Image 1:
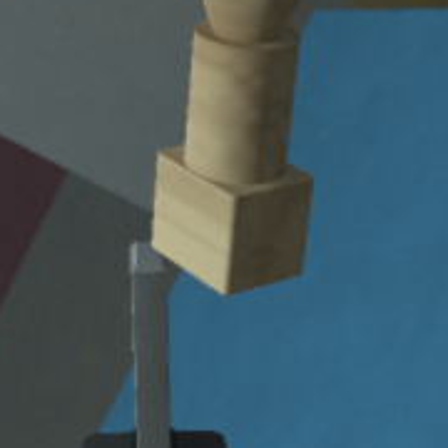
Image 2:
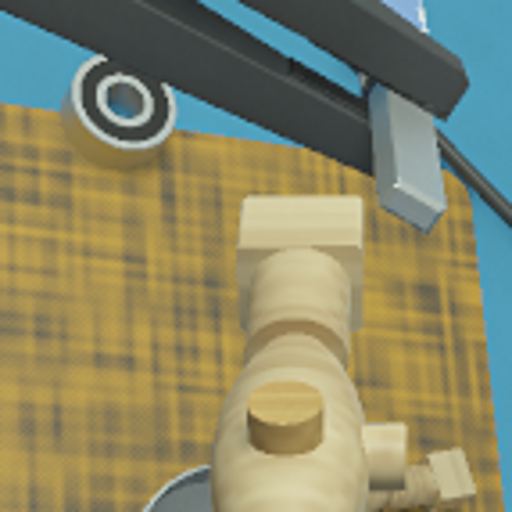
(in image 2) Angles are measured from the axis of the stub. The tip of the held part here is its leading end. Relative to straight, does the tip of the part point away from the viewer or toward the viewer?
toward
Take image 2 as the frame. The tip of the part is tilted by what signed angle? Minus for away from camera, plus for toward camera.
+4°
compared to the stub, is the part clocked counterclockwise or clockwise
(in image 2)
counterclockwise
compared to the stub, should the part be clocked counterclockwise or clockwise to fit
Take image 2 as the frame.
clockwise
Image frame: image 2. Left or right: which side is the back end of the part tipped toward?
Left
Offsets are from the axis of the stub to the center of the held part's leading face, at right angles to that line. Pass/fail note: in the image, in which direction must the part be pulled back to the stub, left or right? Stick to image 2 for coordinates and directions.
Right
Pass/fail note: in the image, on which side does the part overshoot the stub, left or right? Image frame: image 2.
Left
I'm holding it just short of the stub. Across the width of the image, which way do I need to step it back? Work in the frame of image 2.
To the right.
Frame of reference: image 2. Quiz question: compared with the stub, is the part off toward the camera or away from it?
Away from it
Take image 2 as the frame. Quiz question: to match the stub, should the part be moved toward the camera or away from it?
Toward it
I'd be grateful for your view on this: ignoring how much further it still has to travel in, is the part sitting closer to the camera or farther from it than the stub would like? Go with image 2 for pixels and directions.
farther
